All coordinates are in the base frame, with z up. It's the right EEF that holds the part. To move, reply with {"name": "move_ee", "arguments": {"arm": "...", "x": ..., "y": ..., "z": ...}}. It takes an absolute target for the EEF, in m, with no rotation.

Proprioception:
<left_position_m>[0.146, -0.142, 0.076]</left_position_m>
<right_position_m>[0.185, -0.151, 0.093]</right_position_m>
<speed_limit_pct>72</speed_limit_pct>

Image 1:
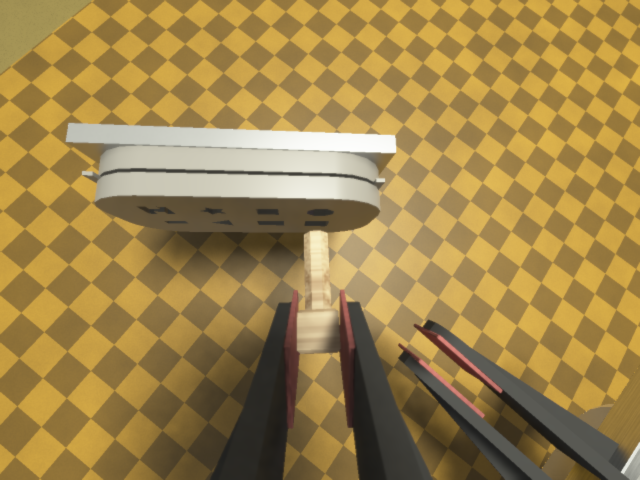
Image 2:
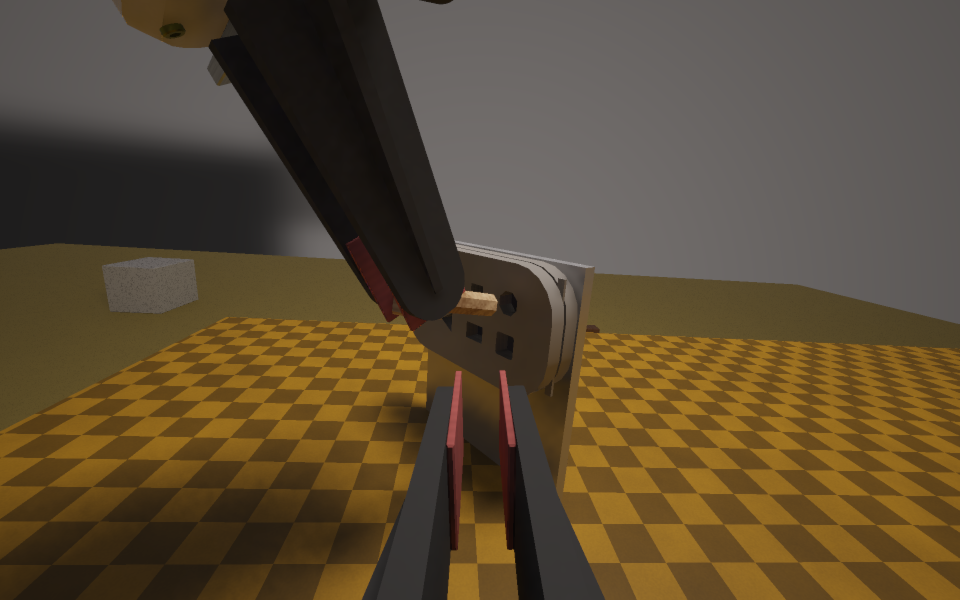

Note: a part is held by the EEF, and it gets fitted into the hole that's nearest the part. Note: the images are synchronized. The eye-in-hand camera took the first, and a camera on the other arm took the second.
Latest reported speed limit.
72%
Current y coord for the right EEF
-0.151 m
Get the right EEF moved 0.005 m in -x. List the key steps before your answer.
Now at [0.185, -0.151, 0.093]
Move by [-0.005, 0.000, 0.000]
x: 0.185 - 0.005 = 0.180
y: -0.151 + 0.000 = -0.151
z: 0.093 + 0.000 = 0.093
Answer: {"name": "move_ee", "arguments": {"arm": "right", "x": 0.180, "y": -0.151, "z": 0.093}}
